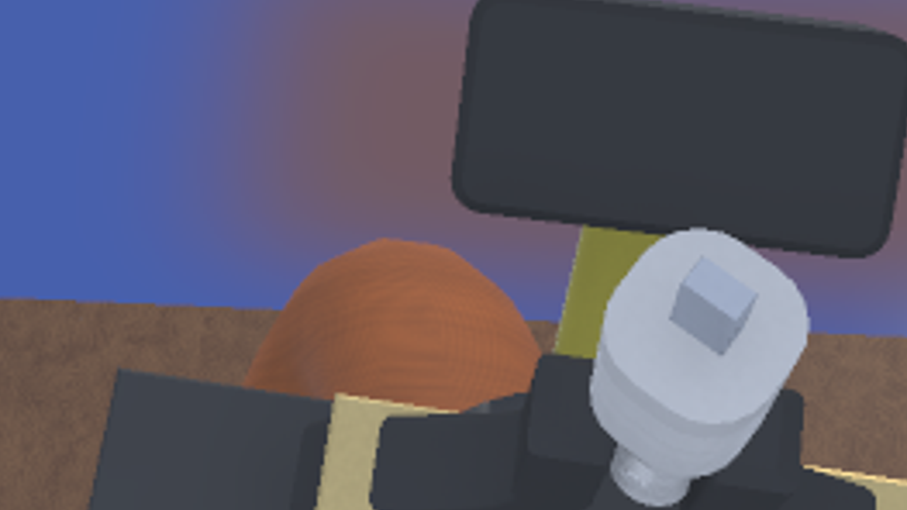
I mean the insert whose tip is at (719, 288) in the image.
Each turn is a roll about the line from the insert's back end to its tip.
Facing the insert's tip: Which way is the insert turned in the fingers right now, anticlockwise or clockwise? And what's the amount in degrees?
clockwise, 30.0°
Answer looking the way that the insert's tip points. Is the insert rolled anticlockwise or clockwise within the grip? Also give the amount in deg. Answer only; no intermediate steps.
anticlockwise, 30.0°
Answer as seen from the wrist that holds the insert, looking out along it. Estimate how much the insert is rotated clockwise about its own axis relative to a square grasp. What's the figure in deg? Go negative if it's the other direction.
-30.0
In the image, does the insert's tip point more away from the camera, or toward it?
toward
